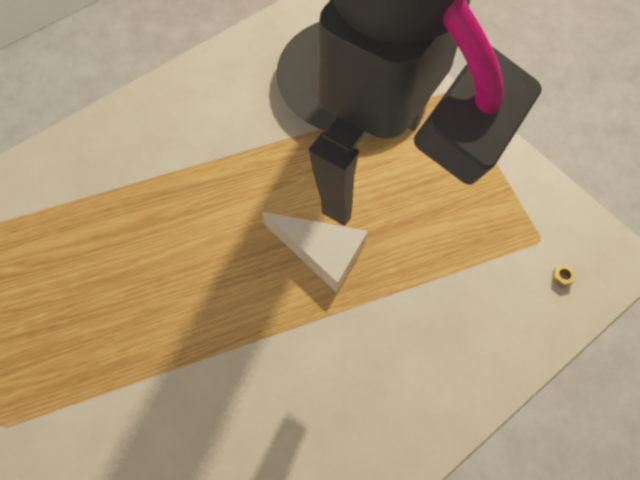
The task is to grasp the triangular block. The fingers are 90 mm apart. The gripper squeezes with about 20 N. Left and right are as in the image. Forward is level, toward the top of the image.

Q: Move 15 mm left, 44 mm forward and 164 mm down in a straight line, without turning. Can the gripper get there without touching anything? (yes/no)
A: yes
